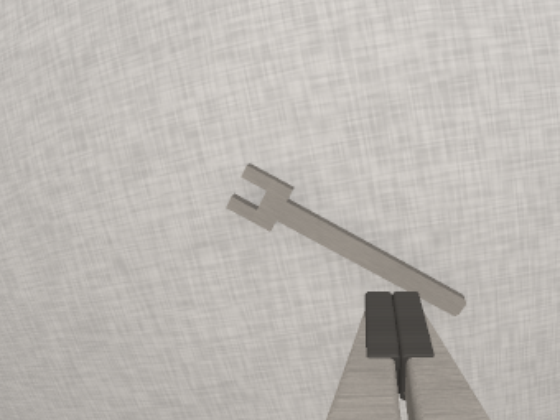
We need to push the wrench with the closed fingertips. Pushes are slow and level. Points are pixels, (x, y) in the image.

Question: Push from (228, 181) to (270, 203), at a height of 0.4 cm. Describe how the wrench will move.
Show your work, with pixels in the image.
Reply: In the image, it goes mostly right.
The center of mass is at (343, 242).
The push's line passes through the center of mass.
Pushing right, through the center of mass, slides it with almost no turn.
Answer: It slides along with almost no turn.
